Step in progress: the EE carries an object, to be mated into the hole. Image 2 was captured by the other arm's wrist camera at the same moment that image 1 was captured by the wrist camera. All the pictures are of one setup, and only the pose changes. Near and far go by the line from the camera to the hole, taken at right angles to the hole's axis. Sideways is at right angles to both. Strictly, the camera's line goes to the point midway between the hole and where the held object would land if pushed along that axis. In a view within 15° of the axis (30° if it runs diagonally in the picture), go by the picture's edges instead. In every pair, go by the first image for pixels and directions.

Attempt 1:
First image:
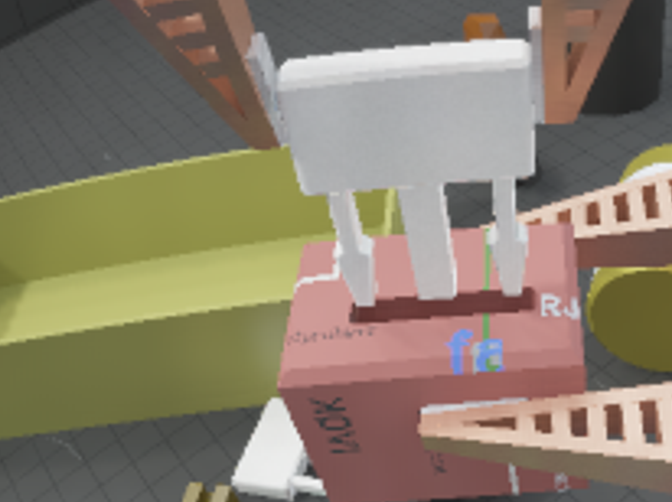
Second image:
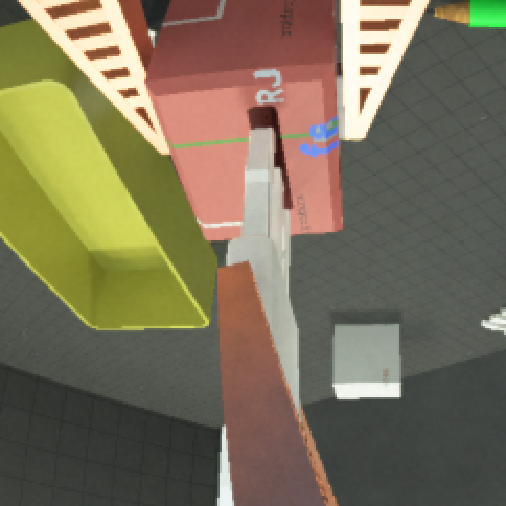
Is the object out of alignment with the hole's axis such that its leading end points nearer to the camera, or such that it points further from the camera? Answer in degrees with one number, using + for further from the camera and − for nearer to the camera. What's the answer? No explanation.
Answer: 0

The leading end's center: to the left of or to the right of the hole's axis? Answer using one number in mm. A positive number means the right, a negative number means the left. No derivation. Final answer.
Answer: 0.0

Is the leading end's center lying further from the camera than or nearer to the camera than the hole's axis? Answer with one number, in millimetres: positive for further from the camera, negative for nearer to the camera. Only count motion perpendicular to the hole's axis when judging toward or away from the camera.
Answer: 0.0
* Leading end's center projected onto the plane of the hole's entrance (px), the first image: [441, 305]

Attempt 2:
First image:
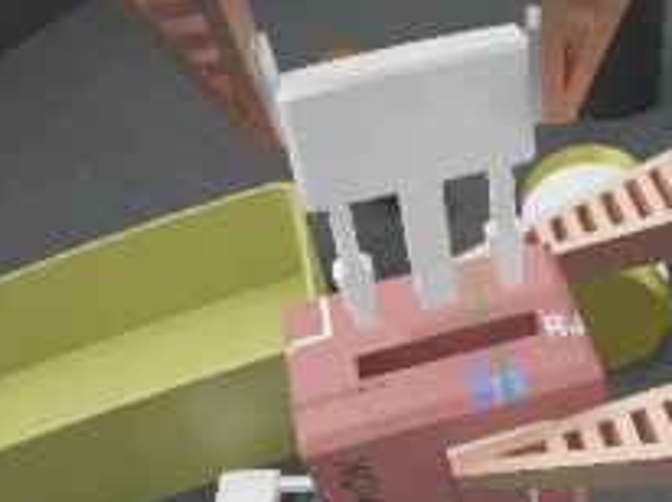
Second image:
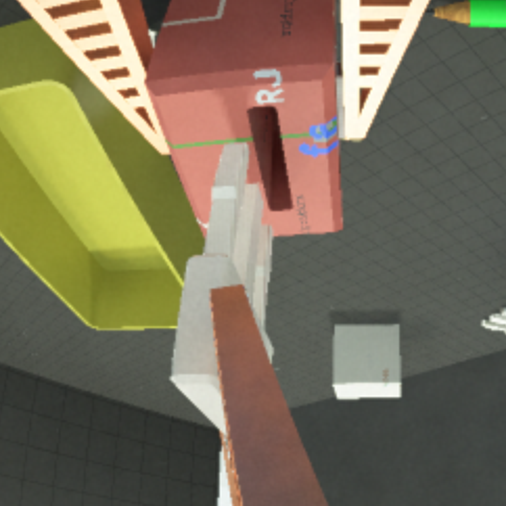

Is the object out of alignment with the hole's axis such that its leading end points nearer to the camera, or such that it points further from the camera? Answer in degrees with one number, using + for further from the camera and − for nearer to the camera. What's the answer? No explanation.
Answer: -3

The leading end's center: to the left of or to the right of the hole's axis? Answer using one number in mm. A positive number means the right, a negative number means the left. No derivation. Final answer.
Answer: -0.2

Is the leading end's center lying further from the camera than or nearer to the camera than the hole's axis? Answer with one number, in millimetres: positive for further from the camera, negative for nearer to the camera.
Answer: 4.3
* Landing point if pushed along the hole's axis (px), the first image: [443, 327]

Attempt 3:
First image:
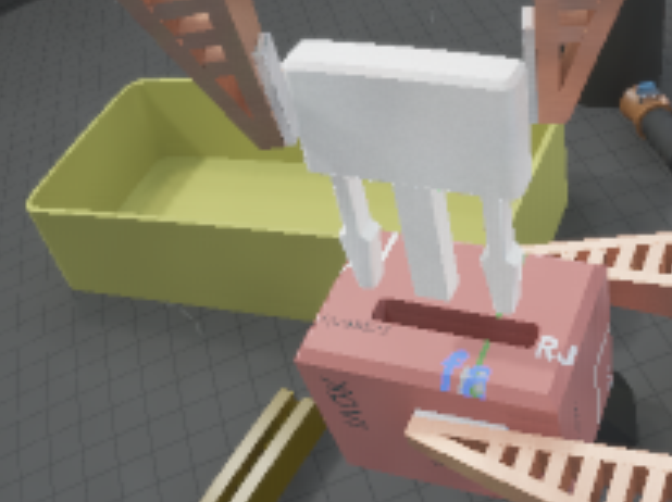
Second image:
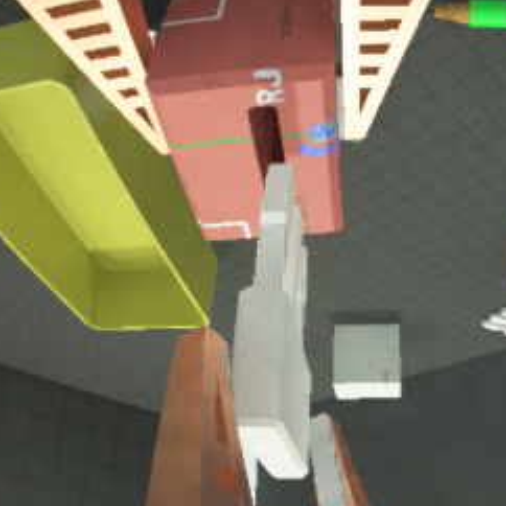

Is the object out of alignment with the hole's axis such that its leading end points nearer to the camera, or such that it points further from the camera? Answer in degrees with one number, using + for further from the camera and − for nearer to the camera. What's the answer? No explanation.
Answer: -3

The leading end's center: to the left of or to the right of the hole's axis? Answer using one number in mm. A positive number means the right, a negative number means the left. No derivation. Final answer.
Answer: -1.4

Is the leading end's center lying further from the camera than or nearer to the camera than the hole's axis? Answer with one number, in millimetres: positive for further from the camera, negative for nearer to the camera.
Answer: -4.3
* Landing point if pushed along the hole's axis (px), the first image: [450, 340]

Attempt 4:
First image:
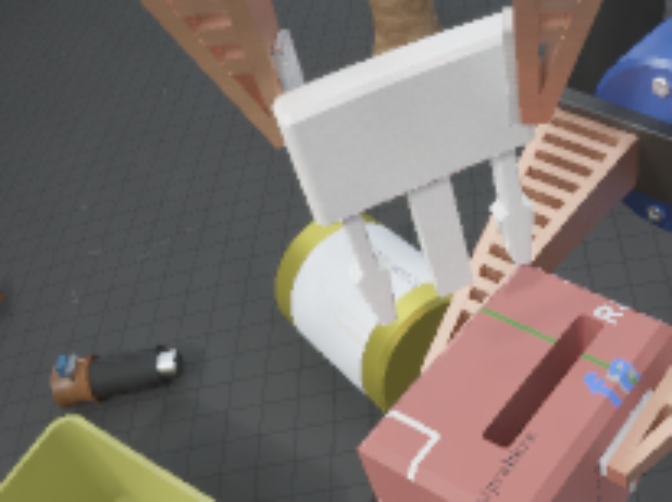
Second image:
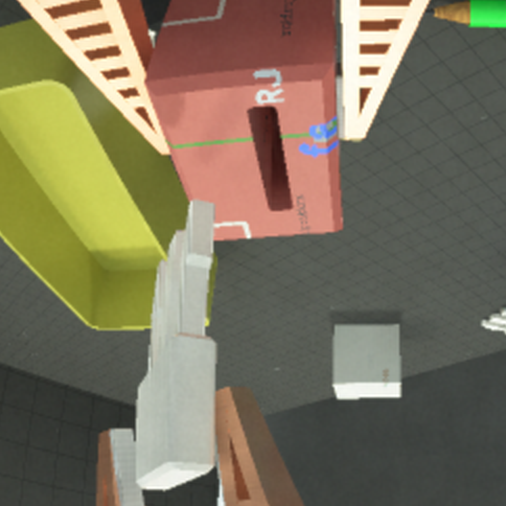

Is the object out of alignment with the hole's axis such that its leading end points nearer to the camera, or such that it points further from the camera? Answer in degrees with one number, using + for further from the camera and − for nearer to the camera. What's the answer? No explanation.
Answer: 2

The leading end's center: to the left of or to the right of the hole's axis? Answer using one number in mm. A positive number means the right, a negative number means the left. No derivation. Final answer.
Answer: -14.5

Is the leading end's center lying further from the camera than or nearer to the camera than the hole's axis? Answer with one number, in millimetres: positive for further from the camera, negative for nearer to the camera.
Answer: 10.8
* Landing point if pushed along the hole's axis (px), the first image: [464, 344]
